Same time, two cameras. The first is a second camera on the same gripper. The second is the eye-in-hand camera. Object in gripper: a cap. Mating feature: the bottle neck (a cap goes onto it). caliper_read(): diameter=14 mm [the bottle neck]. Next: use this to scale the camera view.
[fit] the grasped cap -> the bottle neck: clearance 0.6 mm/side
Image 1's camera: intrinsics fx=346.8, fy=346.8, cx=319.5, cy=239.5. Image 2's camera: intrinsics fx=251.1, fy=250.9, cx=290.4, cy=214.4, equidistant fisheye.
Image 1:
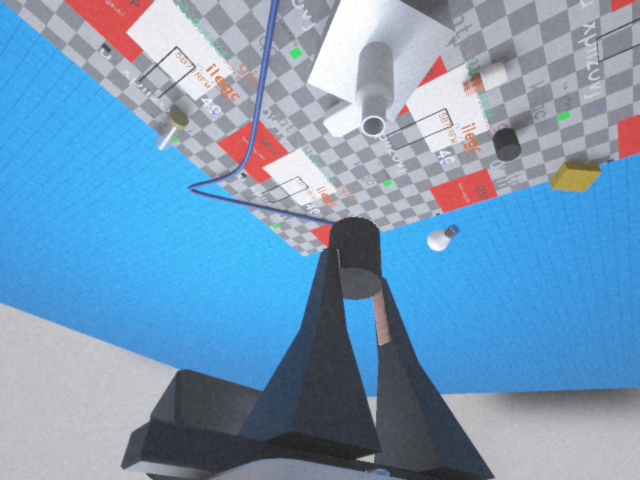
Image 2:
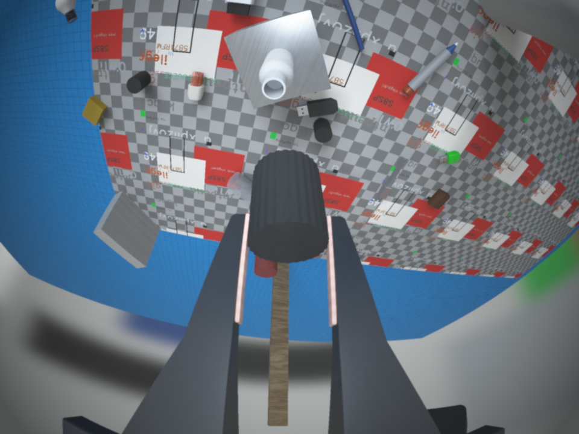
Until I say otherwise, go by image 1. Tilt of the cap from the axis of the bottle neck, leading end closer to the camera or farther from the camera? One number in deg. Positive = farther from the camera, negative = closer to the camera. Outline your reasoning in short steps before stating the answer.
If it were straight, the cap would be seen about 52° from end-on
It's seen about 47° from end-on
Its back end leans 52 - 47 = 5° closer to the camera, so its leading end points farther from the camera
=> +5
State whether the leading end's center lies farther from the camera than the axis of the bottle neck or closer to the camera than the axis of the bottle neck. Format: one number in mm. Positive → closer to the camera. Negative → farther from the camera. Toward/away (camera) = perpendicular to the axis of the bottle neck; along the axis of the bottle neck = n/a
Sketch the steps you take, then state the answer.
Image 1: leading end at (354,234), bottle neck at (373,126)
Image 2: leading end at (286,175), bottle neck at (273,88)
Let g be the gap along the axis, d the offset away from image 1's camera, and s the offset to the right in image 1
s ≈ -6.2 mm
In image 1 it looks 42.0 mm out along the axis: 0.58 g + 0.82 d + 0.02 s = 42.0
In image 2 it looks 25.3 mm out along the axis: 0.33 g - 0.54 d + 0.77 s = 25.3
Solving: g = 81.2 mm, d = -6.1 mm
=> +6.1
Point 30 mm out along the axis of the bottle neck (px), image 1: (372,162)
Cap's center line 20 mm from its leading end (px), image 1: (353,273)
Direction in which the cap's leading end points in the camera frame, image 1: [0.08, -0.74, 0.67]
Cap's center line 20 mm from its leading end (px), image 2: (287,228)
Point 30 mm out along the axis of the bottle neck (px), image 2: (269,108)
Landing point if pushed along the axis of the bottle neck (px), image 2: (288,89)
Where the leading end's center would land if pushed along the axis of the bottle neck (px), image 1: (362,116)
